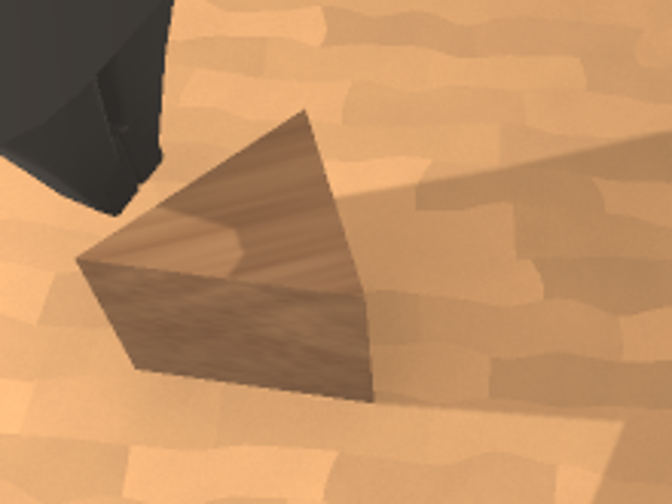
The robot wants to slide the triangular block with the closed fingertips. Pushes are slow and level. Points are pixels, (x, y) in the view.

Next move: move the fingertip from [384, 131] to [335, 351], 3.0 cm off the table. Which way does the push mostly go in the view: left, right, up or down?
down

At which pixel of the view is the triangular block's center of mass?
[265, 280]

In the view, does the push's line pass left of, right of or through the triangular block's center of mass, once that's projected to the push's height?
Right of it

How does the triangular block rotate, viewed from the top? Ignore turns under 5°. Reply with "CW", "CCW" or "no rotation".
CW
